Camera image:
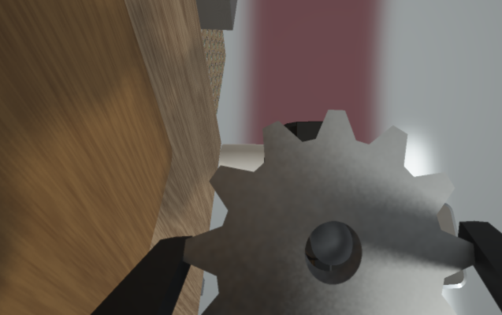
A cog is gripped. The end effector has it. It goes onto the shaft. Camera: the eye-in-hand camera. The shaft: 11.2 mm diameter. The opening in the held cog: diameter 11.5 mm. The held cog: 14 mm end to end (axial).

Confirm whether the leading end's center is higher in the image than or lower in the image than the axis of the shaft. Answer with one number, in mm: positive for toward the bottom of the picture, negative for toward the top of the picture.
0.3
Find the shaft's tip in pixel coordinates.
(333, 240)
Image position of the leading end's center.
(328, 243)
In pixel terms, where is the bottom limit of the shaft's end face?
(333, 265)
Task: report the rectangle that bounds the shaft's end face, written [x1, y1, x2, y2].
[311, 216, 355, 265]
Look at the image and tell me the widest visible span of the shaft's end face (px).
49 px
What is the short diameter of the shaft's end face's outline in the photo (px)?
44 px
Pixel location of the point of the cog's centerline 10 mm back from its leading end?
(331, 249)
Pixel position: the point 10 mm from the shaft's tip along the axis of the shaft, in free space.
(337, 245)
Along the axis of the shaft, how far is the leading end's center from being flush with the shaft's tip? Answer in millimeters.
Unclear when looking along the axis: about 0 to 7 mm. A side view would help.
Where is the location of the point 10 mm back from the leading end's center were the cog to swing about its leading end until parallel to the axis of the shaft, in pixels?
(331, 249)
